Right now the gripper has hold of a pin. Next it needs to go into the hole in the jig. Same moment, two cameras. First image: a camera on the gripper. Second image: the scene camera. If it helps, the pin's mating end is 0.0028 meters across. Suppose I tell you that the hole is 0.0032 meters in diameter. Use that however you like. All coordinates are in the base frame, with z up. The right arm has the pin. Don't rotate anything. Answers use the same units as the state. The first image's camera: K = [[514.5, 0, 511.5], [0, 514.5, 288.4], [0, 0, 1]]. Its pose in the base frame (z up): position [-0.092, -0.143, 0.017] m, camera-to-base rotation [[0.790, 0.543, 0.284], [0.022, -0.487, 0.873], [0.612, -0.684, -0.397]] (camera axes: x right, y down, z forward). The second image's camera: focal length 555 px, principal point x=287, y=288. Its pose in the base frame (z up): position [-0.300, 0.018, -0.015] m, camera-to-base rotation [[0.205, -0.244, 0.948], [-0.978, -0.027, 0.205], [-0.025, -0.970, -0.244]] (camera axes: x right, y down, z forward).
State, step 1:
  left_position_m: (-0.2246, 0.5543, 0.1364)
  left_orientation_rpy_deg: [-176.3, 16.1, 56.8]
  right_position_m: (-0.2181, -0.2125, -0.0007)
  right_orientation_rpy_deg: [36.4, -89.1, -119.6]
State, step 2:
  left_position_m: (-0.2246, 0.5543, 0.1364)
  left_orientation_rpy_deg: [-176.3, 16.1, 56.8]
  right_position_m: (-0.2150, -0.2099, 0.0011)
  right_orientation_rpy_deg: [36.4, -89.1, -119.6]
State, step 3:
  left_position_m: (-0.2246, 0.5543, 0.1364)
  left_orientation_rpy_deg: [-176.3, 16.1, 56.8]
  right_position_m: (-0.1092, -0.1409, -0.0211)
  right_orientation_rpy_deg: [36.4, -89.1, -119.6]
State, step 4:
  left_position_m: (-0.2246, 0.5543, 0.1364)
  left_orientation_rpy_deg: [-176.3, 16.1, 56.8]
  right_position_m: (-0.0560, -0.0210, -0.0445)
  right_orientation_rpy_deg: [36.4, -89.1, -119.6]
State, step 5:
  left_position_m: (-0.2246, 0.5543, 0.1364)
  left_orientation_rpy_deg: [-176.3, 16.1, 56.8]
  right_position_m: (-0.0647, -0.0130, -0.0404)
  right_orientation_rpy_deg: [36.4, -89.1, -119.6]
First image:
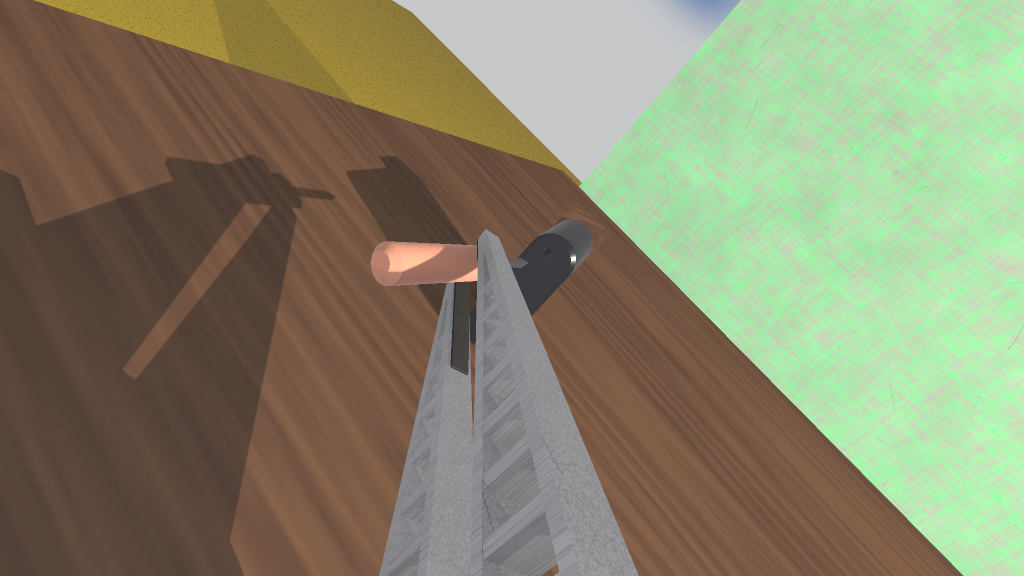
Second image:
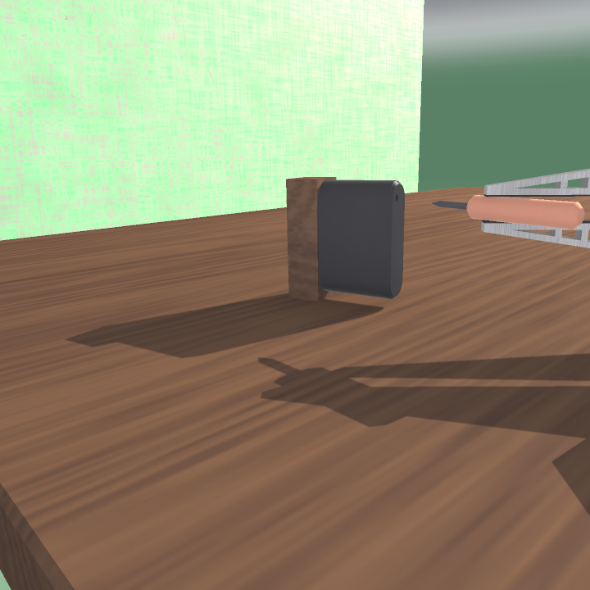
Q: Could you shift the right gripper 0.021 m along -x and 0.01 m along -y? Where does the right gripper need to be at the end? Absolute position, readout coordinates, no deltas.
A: (-0.0857, -0.0230, -0.0404)
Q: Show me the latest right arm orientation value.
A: [36.4, -89.1, -119.6]
